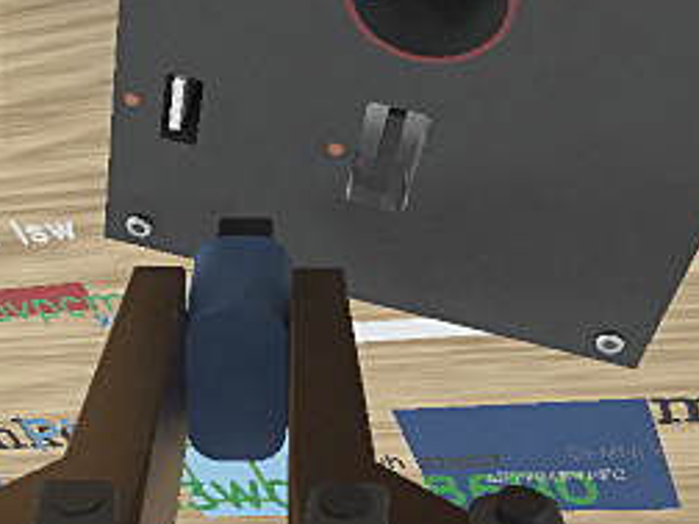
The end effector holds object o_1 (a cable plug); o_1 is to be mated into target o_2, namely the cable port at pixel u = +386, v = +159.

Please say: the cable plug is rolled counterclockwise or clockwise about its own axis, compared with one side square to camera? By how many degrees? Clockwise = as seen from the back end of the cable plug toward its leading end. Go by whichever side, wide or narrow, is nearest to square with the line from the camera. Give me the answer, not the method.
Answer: counterclockwise, 4.8 degrees
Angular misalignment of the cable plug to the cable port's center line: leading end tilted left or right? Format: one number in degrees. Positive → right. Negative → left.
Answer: -6.4
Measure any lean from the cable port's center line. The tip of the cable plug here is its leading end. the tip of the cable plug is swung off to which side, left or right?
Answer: left
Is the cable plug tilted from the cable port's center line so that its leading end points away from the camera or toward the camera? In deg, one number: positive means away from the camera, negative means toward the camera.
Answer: +24.7
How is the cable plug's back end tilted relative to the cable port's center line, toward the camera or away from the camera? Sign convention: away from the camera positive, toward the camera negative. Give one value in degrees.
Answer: -24.7
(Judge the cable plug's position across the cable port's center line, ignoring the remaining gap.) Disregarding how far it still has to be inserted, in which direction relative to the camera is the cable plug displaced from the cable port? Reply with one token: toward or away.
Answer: away
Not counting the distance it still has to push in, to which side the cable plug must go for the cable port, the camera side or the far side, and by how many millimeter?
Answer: To the camera side, 19.3 mm.
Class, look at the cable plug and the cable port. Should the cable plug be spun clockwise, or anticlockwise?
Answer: clockwise
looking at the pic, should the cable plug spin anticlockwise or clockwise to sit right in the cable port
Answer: clockwise
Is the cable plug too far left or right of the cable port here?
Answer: left
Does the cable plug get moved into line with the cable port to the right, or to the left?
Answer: right
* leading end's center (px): (246,279)
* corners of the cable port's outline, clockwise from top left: (368,101), (431,116), (403,214), (344,200)
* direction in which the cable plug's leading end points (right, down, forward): [0.01, -0.30, 0.95]
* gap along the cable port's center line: 10.6 mm
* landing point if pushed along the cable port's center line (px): (262,223)
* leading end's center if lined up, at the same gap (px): (374,216)
